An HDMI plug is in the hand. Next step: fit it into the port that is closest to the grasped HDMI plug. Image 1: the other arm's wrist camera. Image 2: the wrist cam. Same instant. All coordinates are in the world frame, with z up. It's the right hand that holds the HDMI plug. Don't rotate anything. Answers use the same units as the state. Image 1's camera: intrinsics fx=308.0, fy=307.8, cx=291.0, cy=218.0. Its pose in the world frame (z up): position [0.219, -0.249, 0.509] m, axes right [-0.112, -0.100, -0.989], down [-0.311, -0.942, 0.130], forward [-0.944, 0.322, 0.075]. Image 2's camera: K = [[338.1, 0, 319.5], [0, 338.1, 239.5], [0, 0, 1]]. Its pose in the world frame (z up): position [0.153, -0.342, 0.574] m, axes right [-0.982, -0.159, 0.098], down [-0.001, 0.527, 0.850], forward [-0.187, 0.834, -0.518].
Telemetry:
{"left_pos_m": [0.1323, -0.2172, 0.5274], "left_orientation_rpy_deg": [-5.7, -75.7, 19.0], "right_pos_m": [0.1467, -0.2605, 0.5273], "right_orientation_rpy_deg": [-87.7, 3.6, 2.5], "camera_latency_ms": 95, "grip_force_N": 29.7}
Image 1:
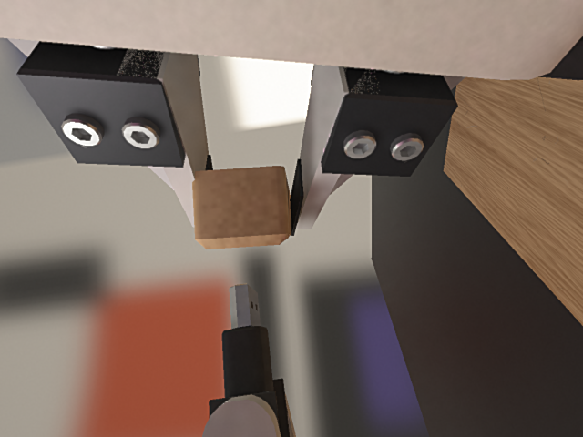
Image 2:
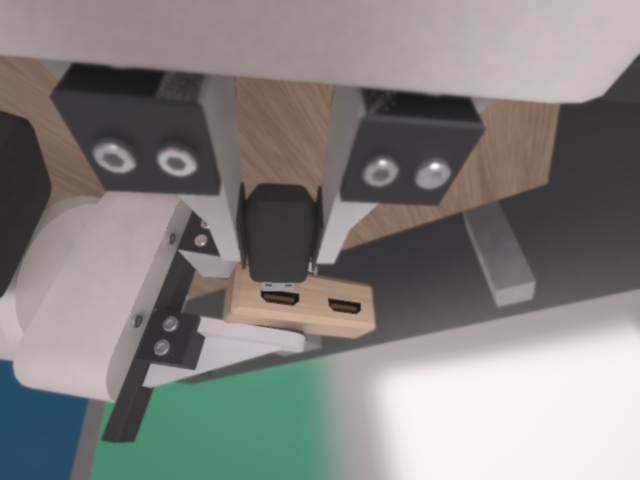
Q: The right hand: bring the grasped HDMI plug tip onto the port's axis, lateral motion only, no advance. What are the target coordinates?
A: [0.1425, -0.2593, 0.5277]
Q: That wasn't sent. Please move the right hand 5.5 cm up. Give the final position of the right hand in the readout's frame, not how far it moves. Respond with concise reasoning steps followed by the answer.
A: Now at [0.1467, -0.2605, 0.5273]
Move by [0.0000, 0.0000, 0.0550]
x: 0.1467 + 0.0000 = 0.1467
y: -0.2605 + 0.0000 = -0.2605
z: 0.5273 + 0.0550 = 0.5823
So: [0.1467, -0.2605, 0.5823]
